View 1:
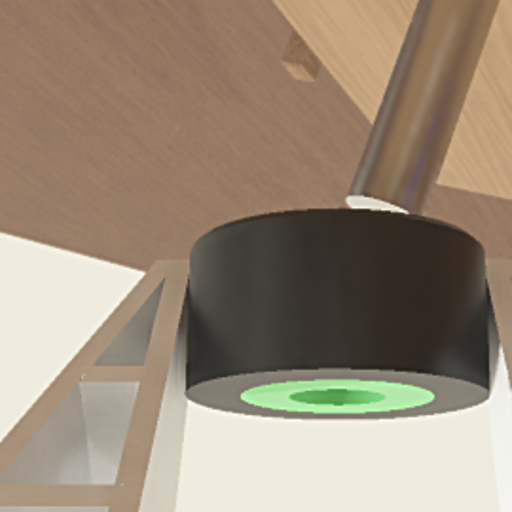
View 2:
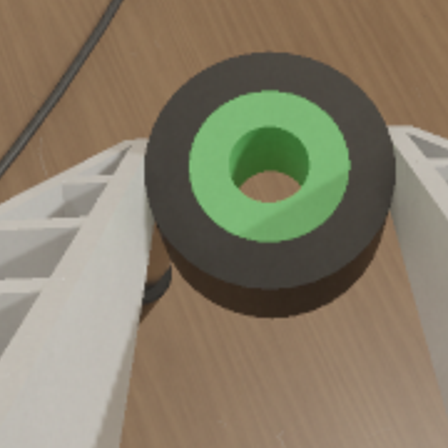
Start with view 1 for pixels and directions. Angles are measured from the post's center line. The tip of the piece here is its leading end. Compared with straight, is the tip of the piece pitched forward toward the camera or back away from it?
The tip is pitched back away from the camera.
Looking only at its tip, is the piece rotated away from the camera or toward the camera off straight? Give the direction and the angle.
Away from the camera, 4°
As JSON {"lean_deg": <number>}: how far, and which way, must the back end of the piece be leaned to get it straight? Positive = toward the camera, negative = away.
{"lean_deg": -4}
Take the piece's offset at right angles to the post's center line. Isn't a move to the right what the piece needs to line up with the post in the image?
Yes
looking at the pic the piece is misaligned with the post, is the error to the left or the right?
to the left
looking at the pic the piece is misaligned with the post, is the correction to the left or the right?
to the right
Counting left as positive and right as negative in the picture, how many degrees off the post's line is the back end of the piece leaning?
-19°
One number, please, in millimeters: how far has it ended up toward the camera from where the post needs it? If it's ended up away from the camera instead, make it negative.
+15.1 mm
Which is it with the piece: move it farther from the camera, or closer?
Move it farther from the camera, 15.1 mm.
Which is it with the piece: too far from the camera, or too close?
Too close to the camera, 15.1 mm.
